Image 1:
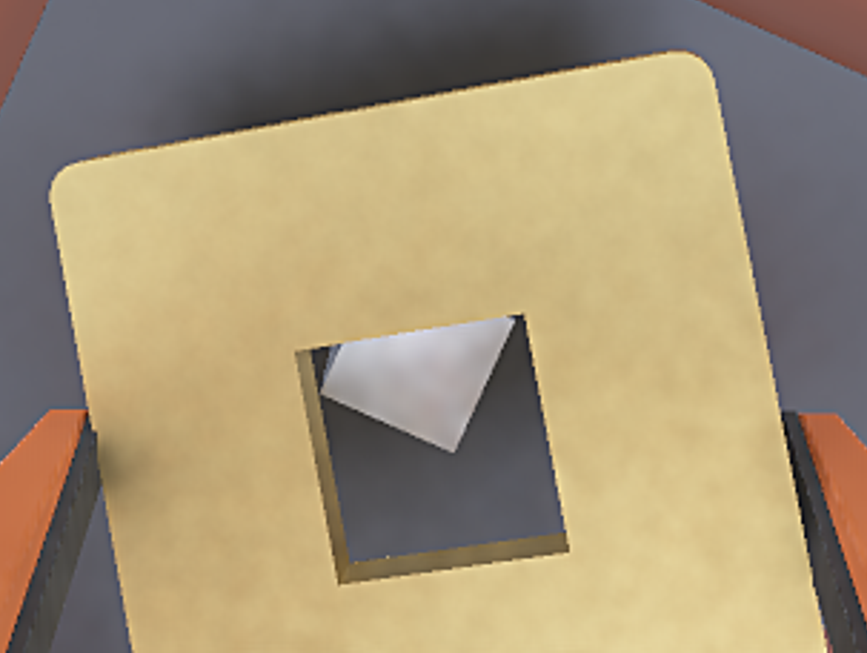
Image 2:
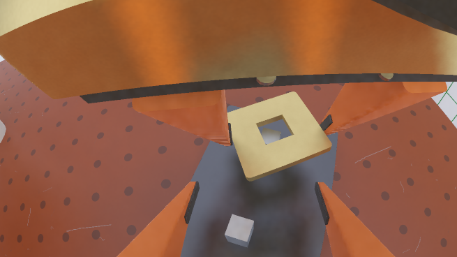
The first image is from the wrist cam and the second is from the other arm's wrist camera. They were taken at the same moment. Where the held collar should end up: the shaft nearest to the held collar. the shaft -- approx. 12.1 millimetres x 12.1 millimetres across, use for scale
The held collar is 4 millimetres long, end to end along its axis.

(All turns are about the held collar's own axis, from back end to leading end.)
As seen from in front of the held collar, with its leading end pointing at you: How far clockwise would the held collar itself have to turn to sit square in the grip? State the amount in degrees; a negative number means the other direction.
-11
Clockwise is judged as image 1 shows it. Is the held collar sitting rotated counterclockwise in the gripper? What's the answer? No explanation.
yes
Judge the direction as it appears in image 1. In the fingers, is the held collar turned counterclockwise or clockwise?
counterclockwise
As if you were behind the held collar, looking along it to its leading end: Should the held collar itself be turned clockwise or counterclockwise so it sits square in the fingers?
clockwise
